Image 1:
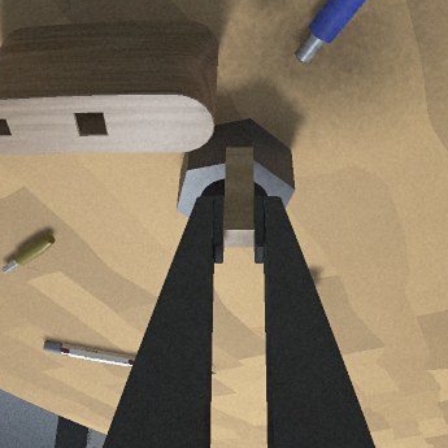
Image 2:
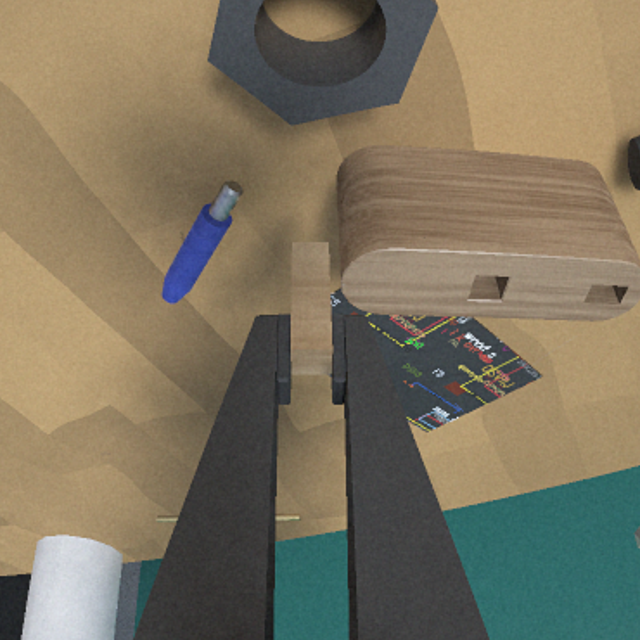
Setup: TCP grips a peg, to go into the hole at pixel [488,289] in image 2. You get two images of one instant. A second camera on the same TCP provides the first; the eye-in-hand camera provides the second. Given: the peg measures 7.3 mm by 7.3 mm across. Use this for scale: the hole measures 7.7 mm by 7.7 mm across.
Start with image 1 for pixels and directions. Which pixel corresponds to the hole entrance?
[90, 124]
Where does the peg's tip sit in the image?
[239, 156]
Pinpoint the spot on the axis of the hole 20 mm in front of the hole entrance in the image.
[75, 179]
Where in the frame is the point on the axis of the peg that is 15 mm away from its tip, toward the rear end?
[239, 199]
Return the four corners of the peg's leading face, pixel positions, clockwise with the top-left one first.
[226, 147], [253, 147], [252, 166], [226, 165]
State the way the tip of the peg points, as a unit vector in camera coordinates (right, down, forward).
[0.01, -0.81, 0.58]
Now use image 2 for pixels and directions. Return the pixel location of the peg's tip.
[310, 255]
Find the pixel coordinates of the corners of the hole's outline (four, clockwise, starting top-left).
[475, 276], [509, 277], [501, 301], [468, 300]
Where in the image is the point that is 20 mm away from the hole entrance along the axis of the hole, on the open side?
[504, 361]
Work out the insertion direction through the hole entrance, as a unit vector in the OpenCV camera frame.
[0.00, -0.81, 0.59]
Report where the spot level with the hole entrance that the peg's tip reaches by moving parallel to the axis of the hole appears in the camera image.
[310, 249]
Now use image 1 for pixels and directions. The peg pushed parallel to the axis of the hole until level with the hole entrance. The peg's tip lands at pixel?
[239, 152]
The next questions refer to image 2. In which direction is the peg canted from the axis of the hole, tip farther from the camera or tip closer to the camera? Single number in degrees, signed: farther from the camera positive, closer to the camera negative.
1
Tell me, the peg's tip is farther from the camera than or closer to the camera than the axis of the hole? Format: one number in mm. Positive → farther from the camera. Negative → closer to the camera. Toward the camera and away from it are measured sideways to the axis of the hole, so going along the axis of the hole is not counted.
-18.8
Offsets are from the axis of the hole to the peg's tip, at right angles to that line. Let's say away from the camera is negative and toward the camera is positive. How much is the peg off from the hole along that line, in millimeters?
+18.8 mm
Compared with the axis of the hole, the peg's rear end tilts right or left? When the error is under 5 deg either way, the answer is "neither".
neither
